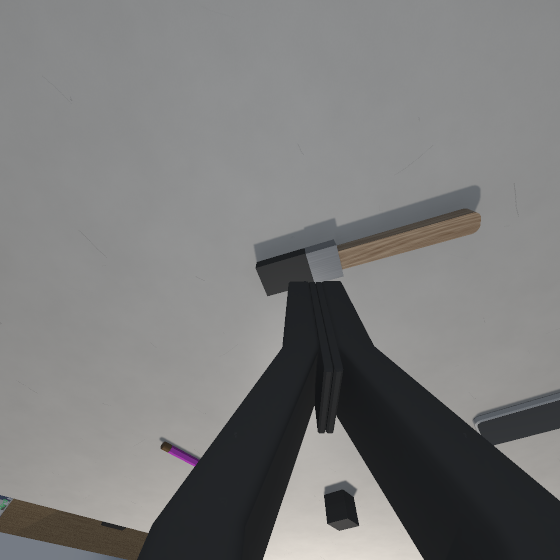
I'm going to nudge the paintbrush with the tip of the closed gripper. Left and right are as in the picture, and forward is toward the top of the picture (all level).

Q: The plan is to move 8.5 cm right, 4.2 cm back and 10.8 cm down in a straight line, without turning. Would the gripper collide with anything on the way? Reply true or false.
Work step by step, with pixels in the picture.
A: Path of the gripper's tip: [313, 310] to [403, 271]
Height above the table: 13.6 cm to 2.8 cm
Nothing is in the way.
Answer: false
